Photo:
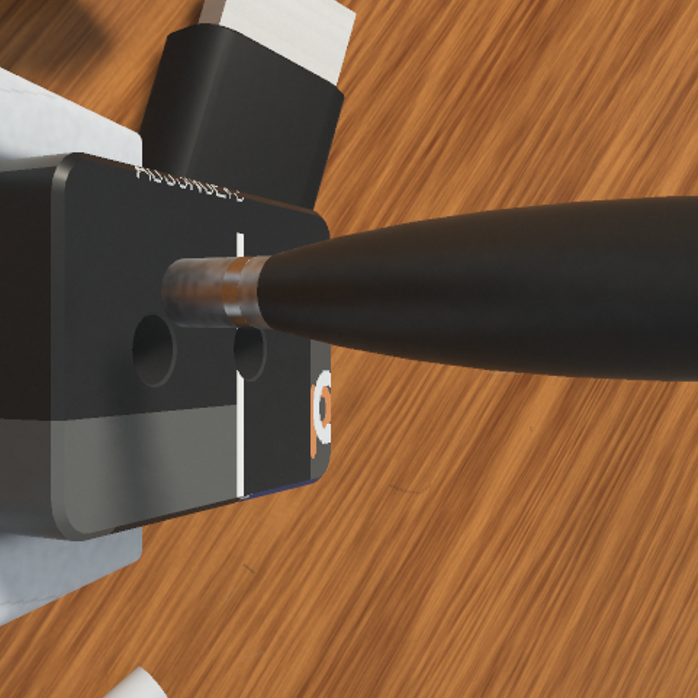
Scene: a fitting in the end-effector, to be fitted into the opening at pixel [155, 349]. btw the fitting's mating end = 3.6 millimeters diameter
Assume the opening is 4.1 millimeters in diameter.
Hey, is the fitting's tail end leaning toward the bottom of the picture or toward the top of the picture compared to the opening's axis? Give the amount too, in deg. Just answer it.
Down, 1 deg

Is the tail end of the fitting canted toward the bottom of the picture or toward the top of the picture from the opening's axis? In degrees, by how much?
Down, 1 deg

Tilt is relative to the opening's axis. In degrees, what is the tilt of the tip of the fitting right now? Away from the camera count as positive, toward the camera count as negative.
+8°

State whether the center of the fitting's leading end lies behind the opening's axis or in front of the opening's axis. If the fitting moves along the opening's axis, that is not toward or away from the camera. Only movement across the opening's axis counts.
In front

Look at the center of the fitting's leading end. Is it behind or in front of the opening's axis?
In front
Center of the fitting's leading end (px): (182, 292)
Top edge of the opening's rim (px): (154, 314)
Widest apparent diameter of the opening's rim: 69 px
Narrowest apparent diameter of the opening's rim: 41 px
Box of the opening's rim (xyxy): [134, 314, 175, 384]
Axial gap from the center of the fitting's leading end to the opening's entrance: 5.0 mm
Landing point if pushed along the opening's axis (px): (107, 295)
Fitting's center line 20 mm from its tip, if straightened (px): (563, 281)
